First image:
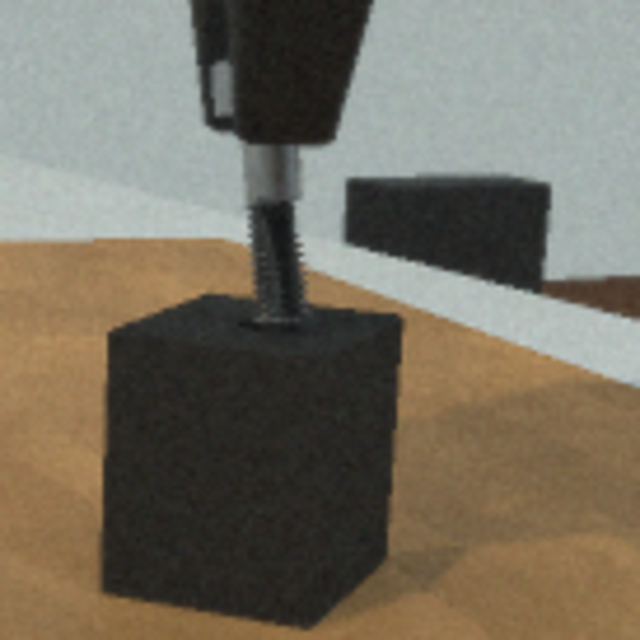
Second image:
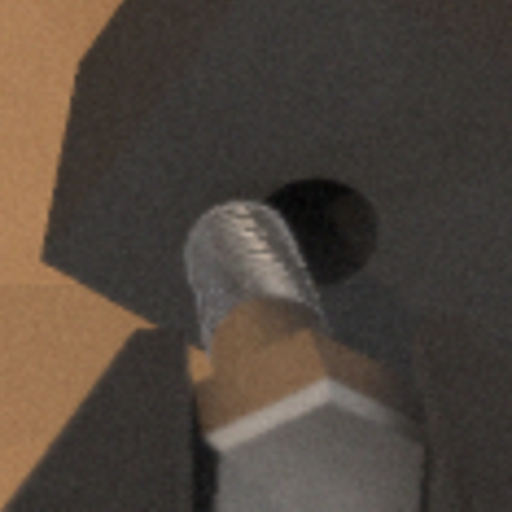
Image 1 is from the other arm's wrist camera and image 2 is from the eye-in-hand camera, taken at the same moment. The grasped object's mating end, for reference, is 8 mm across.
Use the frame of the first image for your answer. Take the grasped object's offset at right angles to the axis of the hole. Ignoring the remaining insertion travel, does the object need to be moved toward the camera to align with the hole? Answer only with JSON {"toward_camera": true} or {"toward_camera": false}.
{"toward_camera": false}

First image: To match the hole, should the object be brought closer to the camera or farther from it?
Farther

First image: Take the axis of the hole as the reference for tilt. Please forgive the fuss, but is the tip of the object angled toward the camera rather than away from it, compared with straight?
Yes

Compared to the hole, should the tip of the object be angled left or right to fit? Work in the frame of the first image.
Left.

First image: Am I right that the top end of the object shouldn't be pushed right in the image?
No

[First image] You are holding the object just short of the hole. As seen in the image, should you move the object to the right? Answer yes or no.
No

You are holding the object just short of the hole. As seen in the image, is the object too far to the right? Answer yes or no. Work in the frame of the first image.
Yes
